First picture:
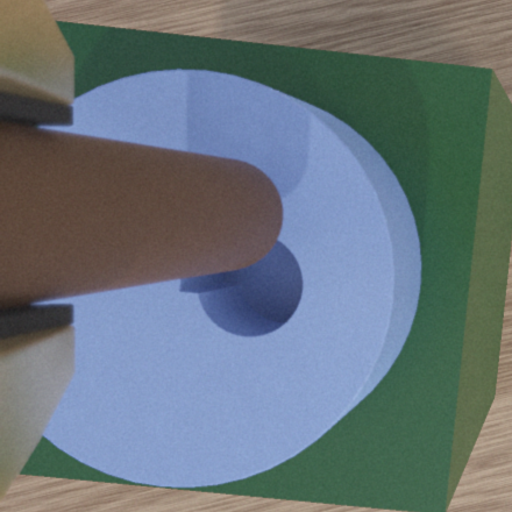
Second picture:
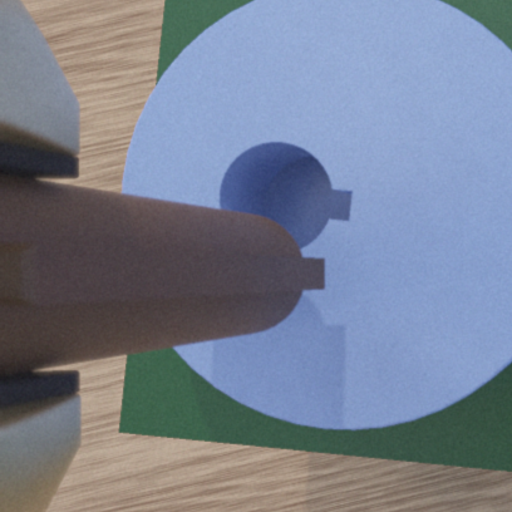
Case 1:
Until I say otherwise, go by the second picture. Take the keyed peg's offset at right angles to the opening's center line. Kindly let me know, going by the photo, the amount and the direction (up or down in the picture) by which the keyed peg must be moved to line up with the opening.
Up, 11.6 mm

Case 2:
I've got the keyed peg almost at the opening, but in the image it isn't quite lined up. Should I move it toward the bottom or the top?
top

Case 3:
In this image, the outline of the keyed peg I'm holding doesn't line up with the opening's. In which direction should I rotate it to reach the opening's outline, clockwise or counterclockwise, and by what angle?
Clockwise, 6.2°.
